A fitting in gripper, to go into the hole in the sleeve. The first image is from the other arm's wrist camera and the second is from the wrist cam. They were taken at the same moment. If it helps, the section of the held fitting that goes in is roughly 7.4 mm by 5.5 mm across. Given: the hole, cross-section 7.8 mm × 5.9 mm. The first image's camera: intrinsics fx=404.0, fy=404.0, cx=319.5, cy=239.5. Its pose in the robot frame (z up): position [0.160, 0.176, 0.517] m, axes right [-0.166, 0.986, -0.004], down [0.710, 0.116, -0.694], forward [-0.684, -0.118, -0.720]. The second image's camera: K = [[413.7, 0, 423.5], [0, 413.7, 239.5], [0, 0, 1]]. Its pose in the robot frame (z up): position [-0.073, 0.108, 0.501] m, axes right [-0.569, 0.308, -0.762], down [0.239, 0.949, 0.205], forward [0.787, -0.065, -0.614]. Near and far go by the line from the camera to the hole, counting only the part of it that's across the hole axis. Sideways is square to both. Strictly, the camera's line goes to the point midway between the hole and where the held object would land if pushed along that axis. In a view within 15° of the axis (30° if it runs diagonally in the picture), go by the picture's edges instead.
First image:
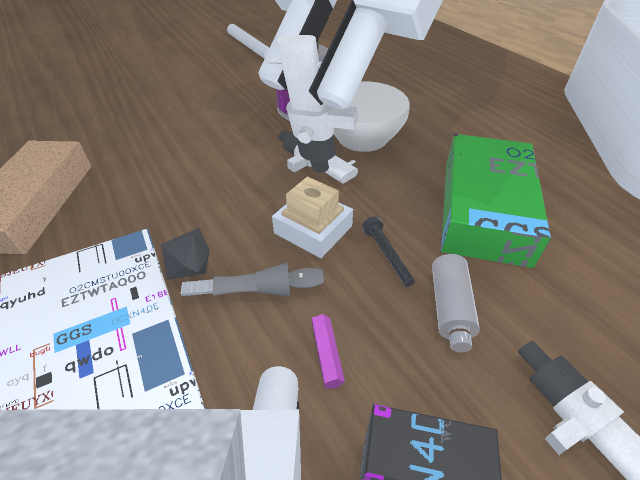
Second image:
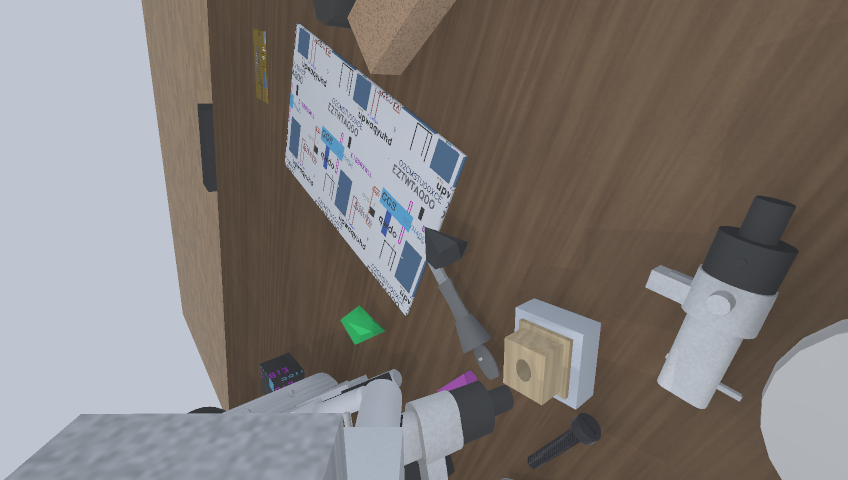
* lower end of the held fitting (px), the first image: (320, 168)
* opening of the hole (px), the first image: (312, 192)
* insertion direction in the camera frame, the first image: [0.00, 0.69, 0.72]
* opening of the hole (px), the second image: (522, 370)
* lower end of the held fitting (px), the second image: (507, 396)
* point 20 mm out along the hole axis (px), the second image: (480, 397)
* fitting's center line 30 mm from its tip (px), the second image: (419, 432)
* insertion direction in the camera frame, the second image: [0.76, -0.21, 0.61]
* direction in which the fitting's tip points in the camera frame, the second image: [0.88, -0.14, 0.45]
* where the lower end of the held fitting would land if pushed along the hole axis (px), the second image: (531, 380)
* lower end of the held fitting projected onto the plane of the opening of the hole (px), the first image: (320, 189)

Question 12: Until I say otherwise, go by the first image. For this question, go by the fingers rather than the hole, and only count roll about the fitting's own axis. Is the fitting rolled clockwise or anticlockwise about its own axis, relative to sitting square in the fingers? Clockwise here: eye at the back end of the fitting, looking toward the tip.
anticlockwise

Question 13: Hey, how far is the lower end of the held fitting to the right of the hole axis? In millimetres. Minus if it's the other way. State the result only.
4

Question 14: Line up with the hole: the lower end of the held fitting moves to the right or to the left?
left

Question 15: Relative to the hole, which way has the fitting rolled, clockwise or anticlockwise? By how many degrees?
anticlockwise, 17°

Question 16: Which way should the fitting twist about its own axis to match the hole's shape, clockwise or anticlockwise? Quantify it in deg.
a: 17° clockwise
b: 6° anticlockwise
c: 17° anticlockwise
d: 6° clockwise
a

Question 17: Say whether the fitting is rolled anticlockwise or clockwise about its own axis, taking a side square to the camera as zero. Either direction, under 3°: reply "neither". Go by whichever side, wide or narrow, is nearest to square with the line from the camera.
clockwise

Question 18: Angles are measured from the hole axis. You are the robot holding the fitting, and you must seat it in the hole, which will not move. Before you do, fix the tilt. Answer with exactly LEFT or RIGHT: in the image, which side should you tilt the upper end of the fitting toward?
RIGHT

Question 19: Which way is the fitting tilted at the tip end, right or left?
Right

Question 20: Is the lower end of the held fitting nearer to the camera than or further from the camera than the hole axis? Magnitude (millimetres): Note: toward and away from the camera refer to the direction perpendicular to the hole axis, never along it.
further, 2 mm

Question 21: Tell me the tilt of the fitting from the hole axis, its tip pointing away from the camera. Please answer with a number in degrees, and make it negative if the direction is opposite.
9

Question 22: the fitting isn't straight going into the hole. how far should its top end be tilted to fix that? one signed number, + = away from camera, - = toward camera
+9°

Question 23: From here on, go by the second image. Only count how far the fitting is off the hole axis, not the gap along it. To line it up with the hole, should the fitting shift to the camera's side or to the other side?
the other side

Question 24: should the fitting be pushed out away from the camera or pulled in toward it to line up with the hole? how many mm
pushed out away from the camera, 1 mm
